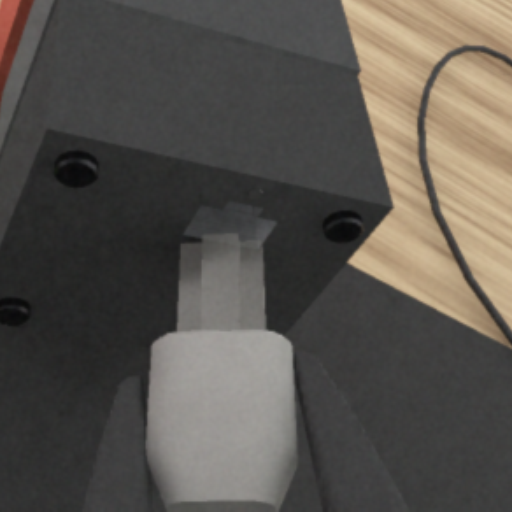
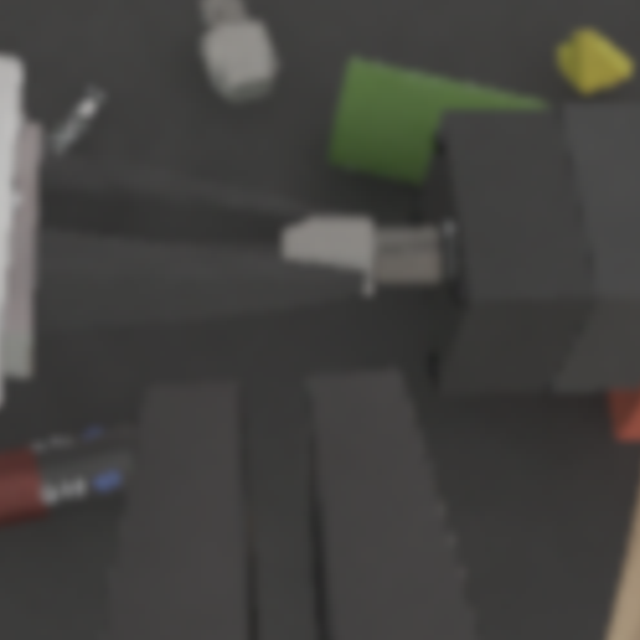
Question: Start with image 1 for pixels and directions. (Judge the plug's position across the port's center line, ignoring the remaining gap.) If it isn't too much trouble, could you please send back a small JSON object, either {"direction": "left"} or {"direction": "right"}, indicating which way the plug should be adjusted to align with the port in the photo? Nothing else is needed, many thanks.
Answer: {"direction": "right"}
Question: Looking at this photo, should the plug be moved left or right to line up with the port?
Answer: It should be moved right.
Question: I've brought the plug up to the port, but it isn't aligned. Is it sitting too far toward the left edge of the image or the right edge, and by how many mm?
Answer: The left edge, 1.4 mm
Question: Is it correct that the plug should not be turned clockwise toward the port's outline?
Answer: No
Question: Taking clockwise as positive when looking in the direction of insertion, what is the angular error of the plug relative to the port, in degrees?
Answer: -27°
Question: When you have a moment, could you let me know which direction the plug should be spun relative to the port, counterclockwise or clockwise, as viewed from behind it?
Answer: Clockwise
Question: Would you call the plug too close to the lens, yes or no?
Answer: No
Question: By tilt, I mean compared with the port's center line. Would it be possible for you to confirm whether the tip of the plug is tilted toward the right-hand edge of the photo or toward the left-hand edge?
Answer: It is tilted toward the right-hand edge.
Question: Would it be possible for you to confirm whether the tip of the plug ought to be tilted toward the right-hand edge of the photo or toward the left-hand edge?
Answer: It ought to be tilted toward the left-hand edge.
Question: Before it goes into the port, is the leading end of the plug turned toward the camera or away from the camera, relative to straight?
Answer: toward
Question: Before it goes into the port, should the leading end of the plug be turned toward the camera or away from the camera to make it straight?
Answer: away
